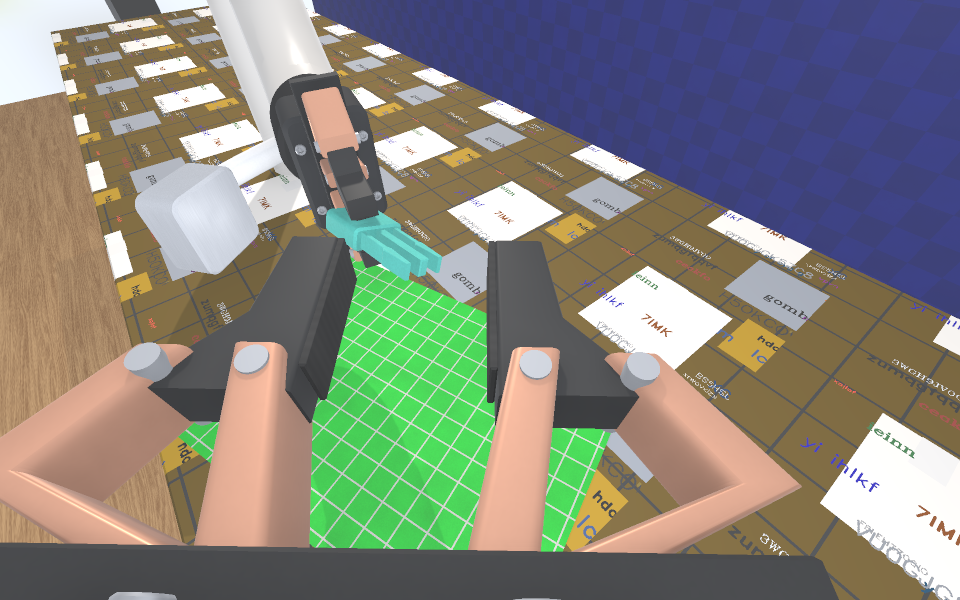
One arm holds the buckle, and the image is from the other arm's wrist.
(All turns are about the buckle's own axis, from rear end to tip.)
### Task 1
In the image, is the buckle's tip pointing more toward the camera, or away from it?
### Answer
toward
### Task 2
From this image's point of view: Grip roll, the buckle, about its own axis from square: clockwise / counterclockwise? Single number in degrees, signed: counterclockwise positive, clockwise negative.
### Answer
-21.5
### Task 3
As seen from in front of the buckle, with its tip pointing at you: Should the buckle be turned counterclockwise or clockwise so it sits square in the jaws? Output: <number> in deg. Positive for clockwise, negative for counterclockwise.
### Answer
-21.5
